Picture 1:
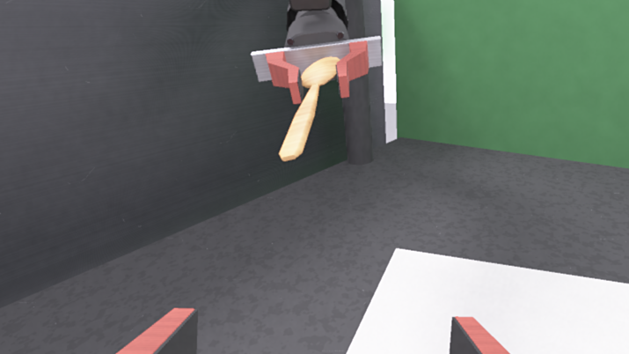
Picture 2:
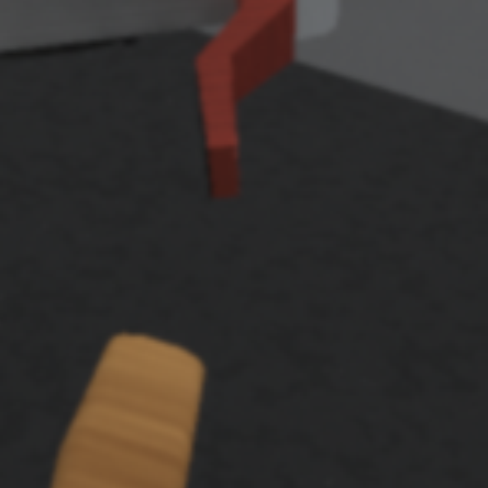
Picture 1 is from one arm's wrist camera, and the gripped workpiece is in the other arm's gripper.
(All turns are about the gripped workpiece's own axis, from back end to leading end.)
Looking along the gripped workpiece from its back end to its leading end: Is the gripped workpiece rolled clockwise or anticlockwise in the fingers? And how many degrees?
Clockwise, 13 degrees
